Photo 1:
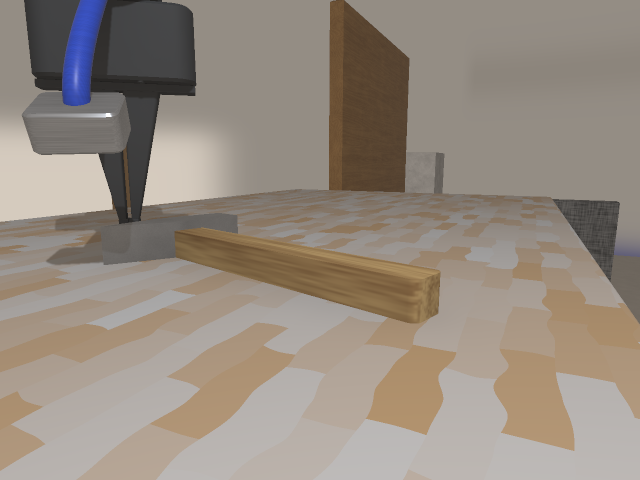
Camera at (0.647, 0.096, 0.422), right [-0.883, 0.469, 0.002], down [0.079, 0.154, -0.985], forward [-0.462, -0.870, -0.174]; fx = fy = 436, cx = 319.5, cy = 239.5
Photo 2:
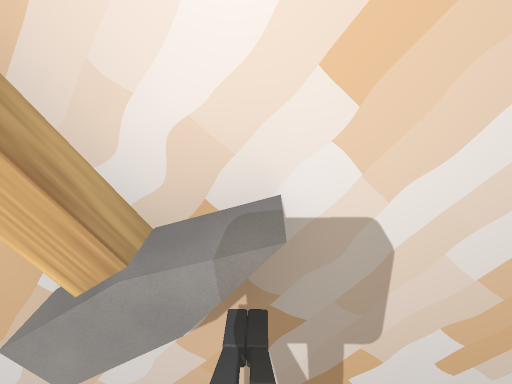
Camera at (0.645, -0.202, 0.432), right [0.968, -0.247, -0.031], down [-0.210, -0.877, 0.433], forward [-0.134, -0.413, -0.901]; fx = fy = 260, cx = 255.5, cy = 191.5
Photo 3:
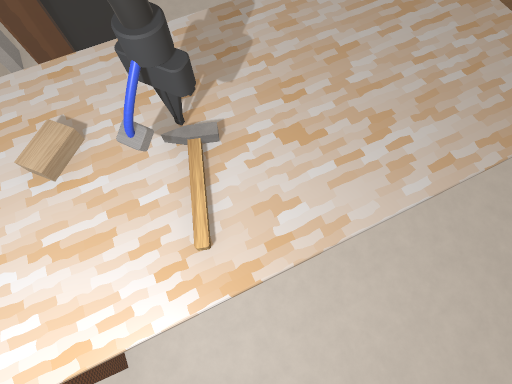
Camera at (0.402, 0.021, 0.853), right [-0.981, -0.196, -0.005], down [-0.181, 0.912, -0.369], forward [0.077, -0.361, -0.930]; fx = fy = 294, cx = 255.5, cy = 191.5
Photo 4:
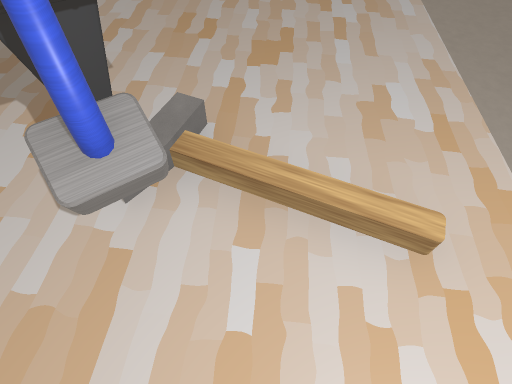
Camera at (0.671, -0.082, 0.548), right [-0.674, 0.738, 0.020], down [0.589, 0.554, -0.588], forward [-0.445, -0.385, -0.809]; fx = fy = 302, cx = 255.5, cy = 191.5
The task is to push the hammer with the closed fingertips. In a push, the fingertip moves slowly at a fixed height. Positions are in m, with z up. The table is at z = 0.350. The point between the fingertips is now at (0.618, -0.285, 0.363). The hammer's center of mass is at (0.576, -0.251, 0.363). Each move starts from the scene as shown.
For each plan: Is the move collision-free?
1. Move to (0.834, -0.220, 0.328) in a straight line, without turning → No
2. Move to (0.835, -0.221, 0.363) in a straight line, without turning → No
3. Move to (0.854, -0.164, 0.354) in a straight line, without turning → No
